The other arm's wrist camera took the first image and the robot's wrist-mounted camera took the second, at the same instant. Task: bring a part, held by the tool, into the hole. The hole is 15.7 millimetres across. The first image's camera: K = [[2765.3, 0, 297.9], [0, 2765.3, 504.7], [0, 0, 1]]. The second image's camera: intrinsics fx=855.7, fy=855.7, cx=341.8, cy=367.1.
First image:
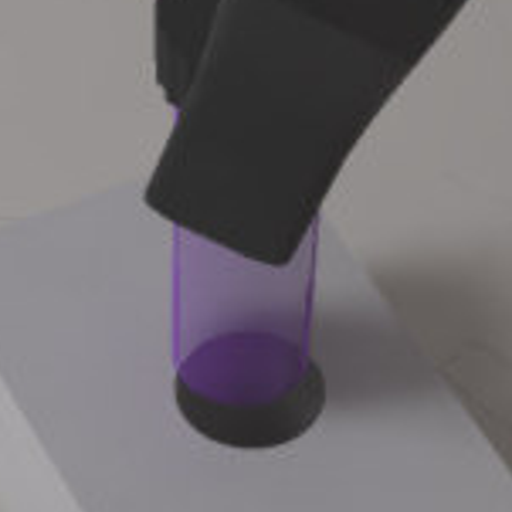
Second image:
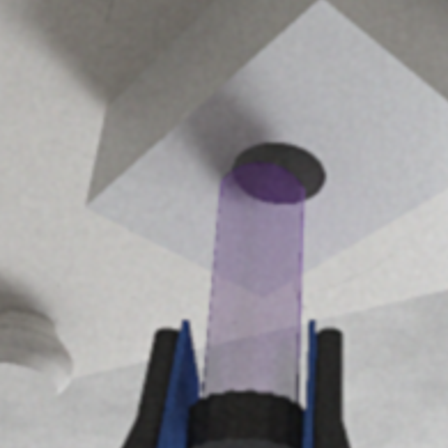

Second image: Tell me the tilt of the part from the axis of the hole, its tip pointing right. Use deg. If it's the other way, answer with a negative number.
-2

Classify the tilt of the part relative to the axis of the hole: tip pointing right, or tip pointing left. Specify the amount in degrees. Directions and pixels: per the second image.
left, 2 degrees

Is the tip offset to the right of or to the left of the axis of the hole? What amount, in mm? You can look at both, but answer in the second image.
left, 2.6 mm

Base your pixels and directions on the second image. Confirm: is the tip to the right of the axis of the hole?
no

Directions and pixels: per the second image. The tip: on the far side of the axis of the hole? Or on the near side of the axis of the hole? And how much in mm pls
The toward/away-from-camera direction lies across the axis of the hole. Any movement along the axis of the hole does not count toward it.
far side, 2.4 mm
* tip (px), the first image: (240, 356)
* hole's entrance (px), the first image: (250, 389)
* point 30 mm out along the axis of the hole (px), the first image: (262, 188)
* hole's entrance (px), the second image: (279, 174)
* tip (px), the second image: (262, 188)
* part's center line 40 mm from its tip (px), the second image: (250, 401)
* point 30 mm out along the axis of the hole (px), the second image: (266, 329)
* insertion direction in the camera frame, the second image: [0.03, -0.88, 0.47]
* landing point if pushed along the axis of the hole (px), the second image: (262, 182)
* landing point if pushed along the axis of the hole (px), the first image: (239, 363)
